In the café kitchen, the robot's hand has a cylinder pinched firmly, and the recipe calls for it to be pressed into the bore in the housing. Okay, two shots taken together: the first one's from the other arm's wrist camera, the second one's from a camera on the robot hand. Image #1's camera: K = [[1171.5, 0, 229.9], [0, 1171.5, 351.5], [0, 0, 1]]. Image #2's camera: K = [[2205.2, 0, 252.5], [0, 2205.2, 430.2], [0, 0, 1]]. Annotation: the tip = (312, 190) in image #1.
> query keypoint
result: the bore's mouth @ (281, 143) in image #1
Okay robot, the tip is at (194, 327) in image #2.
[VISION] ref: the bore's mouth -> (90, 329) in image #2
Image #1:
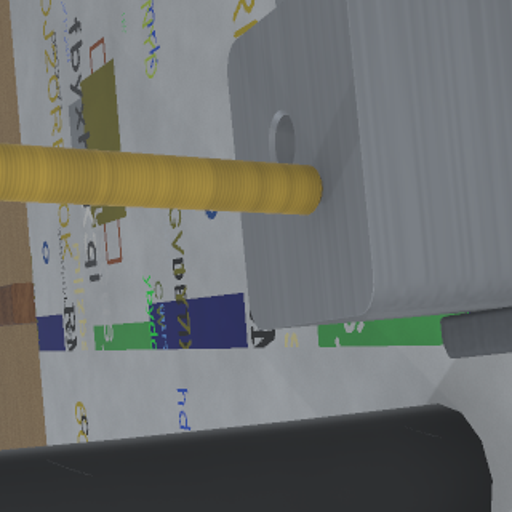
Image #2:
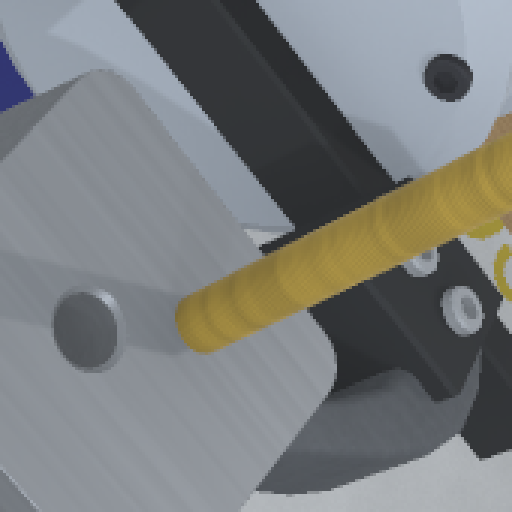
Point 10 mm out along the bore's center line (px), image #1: (190, 145)
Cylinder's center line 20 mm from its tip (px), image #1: (126, 179)
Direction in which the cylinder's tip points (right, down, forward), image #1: [0.87, -0.02, 0.50]
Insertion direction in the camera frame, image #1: [0.93, -0.09, 0.36]
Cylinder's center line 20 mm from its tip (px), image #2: (373, 239)
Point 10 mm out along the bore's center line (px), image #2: (167, 306)
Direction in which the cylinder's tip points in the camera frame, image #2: [-0.65, 0.28, 0.71]
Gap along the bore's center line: 0.5 mm
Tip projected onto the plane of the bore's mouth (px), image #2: (191, 328)
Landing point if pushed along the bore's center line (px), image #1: (316, 190)
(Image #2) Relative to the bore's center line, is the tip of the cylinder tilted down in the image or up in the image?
Down
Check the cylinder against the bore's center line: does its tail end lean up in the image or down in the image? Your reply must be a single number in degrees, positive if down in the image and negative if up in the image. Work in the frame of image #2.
-7
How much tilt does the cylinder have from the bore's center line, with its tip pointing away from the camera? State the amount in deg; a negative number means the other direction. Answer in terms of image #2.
-7
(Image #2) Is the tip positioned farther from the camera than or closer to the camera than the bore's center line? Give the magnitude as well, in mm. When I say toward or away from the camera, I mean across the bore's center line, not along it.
9.2 mm farther
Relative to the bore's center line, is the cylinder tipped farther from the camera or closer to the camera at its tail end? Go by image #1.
Closer
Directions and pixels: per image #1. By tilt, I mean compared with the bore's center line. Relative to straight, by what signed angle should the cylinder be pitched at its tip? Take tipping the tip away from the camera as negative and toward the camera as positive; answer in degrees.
+8°
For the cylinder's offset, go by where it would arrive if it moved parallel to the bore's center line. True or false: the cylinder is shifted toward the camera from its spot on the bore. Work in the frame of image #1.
True
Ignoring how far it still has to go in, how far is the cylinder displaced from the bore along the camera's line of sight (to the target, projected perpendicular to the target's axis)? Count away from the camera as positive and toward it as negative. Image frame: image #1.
-8.1 mm
